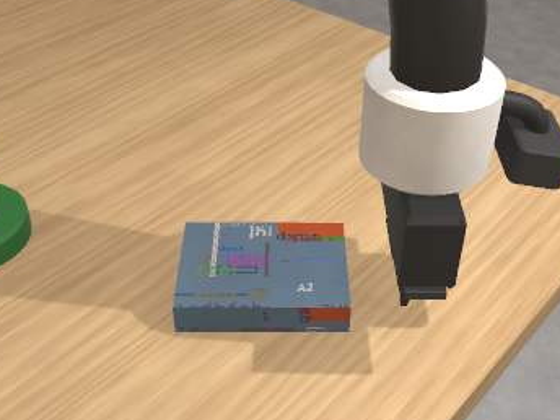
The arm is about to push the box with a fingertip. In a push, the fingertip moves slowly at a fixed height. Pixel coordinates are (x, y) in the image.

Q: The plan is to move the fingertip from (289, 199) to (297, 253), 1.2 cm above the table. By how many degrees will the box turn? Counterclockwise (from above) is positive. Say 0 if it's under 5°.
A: -15
